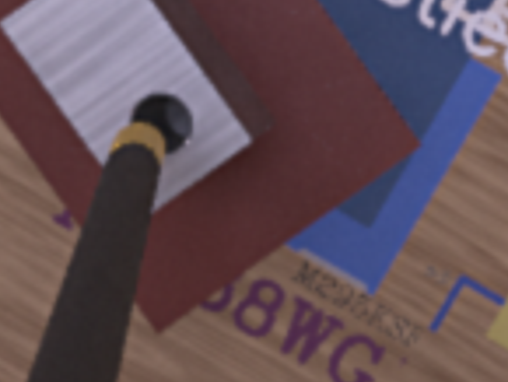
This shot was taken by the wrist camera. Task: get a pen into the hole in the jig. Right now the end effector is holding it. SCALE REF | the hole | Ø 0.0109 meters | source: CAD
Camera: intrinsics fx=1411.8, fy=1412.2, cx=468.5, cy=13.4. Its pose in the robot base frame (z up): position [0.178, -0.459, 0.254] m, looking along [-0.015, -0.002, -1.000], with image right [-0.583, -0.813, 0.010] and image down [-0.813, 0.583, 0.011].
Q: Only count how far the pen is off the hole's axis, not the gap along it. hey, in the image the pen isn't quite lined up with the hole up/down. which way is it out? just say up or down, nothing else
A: down
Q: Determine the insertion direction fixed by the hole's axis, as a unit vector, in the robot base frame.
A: [0.00, 0.00, -1.00]
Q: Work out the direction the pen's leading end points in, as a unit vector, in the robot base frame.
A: [0.20, 0.04, -0.98]
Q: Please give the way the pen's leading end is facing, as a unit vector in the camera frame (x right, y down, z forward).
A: [-0.16, -0.15, 0.98]
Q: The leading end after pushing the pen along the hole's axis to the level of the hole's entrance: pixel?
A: (155, 139)
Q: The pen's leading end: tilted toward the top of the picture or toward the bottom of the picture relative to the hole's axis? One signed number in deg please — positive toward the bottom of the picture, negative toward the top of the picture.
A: -8
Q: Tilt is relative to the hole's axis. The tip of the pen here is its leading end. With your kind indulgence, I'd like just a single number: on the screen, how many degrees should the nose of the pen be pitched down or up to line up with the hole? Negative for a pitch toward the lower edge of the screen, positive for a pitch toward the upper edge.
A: -8°
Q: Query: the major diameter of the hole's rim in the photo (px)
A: 61 px
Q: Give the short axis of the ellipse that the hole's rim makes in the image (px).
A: 60 px
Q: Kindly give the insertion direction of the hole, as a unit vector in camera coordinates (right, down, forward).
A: [-0.01, -0.01, 1.00]
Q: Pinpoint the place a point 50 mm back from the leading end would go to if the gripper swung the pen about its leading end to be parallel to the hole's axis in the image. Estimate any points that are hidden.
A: (56, 185)
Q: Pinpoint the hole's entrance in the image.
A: (160, 124)
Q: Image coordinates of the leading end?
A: (139, 146)
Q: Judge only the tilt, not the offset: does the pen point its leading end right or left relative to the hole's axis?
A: Left
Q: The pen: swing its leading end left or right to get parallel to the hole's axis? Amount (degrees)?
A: Right, 9 degrees
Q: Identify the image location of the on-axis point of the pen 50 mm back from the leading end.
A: (114, 235)
